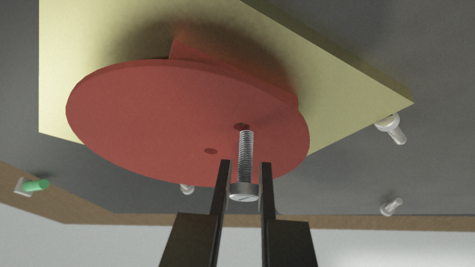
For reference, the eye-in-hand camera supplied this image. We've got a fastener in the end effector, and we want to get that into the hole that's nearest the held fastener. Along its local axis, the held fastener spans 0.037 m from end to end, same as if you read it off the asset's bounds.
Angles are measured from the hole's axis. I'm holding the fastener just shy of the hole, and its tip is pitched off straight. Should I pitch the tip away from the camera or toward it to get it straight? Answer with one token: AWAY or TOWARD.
AWAY
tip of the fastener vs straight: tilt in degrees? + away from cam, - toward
-6°
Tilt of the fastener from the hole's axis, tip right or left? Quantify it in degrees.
1 degree left
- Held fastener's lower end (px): (246, 132)
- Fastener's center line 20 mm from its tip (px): (245, 166)
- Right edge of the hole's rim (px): (249, 127)
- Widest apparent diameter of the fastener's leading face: 14 px
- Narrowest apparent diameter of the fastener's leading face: 6 px
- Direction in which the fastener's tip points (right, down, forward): [0.05, -0.91, 0.41]
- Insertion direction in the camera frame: [0.07, -0.86, 0.50]
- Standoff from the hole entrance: 3.7 mm
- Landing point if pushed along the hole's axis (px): (247, 126)
